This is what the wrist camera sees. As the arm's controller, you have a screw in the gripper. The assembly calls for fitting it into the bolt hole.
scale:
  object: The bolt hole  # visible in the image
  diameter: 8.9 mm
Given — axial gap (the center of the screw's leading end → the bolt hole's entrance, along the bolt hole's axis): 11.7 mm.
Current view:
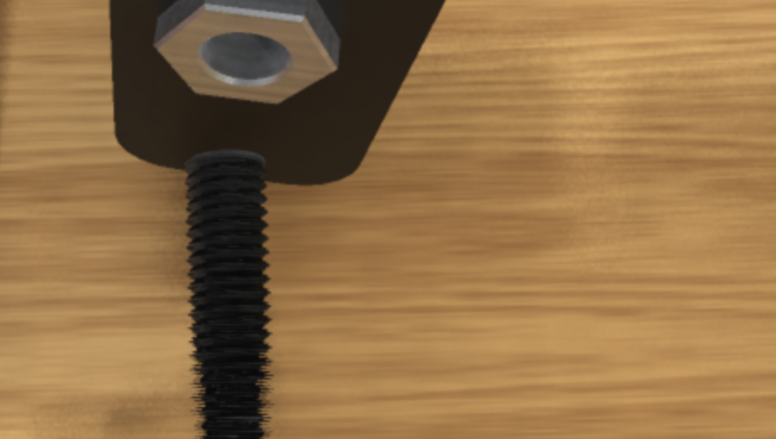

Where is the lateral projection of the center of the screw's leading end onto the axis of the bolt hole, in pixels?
(230, 164)
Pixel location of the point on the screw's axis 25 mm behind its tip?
(232, 421)
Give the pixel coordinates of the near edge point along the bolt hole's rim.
(247, 35)
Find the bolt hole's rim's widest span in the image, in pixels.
87 px
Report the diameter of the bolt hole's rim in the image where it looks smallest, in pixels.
47 px
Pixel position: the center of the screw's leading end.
(225, 160)
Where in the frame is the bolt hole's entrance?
(244, 60)
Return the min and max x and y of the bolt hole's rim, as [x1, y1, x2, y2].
[201, 35, 288, 83]
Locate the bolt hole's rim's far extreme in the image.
(241, 83)
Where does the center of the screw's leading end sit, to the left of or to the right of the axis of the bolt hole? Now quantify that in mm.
Left, 1 mm
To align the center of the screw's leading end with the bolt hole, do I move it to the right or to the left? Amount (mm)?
Right, 1 mm
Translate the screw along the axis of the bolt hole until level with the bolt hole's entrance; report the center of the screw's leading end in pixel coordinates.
(238, 57)
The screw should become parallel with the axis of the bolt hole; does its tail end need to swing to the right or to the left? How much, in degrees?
Left, 9 degrees
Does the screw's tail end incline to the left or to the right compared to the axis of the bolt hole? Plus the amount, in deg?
Right, 9 degrees
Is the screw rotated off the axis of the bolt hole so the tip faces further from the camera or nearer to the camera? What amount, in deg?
Nearer, 10 degrees
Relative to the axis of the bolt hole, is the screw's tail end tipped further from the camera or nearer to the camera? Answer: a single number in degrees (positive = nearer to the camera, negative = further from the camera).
-10
